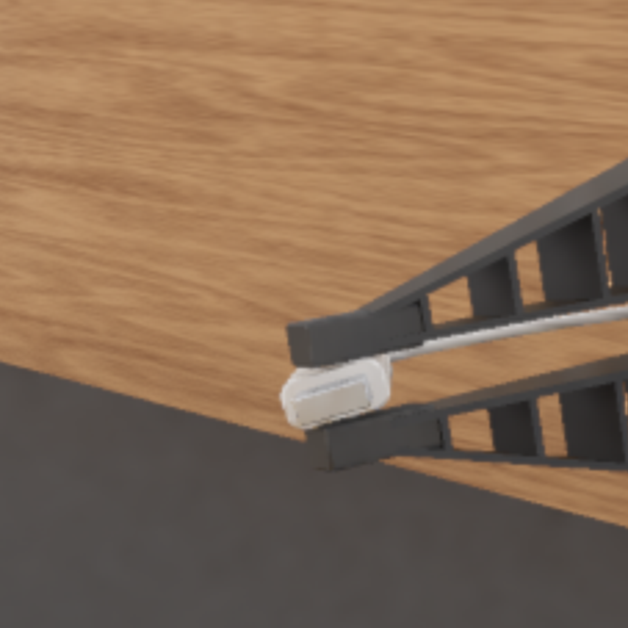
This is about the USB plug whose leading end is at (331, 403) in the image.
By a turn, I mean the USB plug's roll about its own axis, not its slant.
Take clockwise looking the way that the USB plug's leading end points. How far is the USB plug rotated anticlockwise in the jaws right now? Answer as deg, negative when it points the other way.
-7
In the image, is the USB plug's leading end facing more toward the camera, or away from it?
Toward
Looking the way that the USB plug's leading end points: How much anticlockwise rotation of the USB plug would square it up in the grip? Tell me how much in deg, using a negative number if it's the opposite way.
+7
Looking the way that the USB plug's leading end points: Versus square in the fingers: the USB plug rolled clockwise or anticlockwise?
Clockwise
